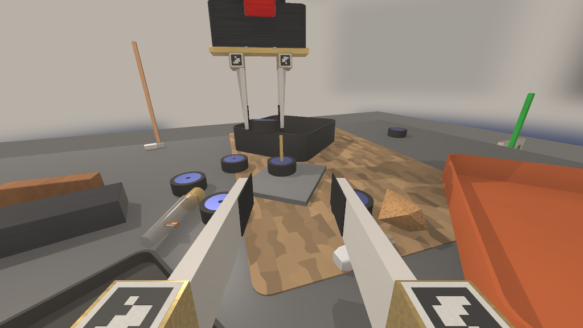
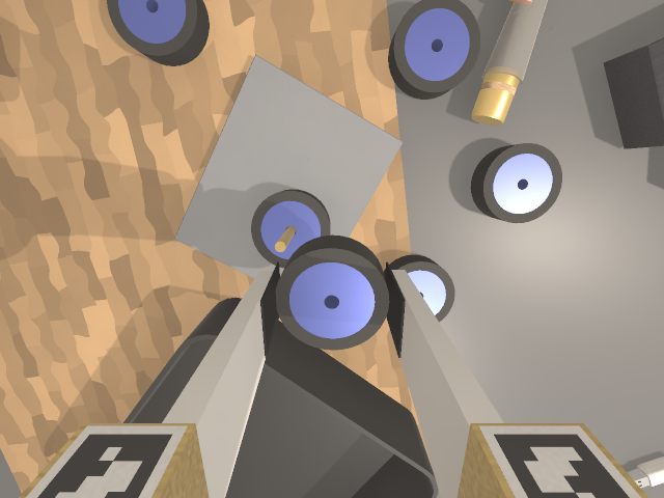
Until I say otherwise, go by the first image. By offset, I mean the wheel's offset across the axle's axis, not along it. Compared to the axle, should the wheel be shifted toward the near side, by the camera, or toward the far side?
Toward the near side, 13.1 mm.
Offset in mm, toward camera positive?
-13.1 mm
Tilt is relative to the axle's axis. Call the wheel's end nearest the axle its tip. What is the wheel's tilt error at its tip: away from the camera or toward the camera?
The tip is off by 6° toward the camera.
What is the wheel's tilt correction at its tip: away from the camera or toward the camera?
The tip needs 6° away from the camera.
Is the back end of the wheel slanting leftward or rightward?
It slants rightward.
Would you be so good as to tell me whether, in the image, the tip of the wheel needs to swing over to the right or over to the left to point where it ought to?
It needs to swing 3° over to the right.
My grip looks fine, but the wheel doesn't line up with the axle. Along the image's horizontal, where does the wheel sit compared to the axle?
To the left of it.
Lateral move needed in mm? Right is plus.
22.1 mm
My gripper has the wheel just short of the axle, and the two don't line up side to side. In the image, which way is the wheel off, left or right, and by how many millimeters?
Left, 22.1 mm
